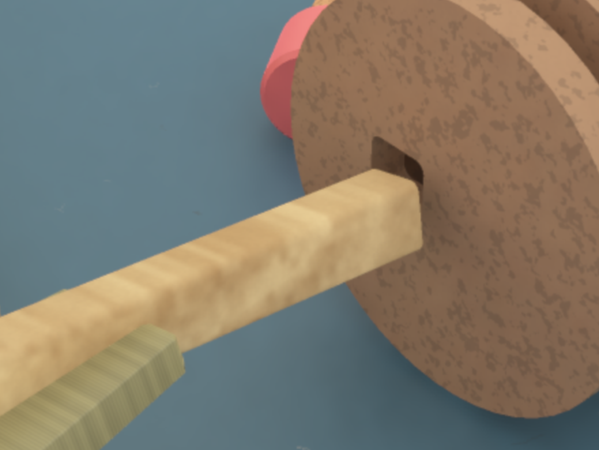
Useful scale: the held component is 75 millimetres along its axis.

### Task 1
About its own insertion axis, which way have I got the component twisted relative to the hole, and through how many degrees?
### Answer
Counterclockwise, through 16 degrees.
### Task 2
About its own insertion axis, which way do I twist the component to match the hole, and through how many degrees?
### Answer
Clockwise, through 16 degrees.
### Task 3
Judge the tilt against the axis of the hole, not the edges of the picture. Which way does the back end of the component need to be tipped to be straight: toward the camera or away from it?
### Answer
The back end needs to be tipped away from the camera.
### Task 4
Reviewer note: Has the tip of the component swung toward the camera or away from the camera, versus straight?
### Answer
The tip has swung 3° away from the camera.
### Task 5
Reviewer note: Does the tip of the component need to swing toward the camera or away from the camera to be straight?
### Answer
The tip needs to swing 3° toward the camera.
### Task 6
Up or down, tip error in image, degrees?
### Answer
Down 6°
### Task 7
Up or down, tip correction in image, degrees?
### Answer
Up 6°
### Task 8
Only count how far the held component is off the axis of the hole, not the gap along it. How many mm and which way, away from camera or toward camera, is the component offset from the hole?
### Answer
4.5 mm toward the camera.
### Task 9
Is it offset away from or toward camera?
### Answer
Toward
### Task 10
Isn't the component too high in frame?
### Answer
No
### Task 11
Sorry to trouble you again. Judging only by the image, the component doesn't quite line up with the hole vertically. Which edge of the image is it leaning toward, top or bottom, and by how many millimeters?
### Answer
Bottom, 3.7 mm
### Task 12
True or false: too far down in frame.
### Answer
True
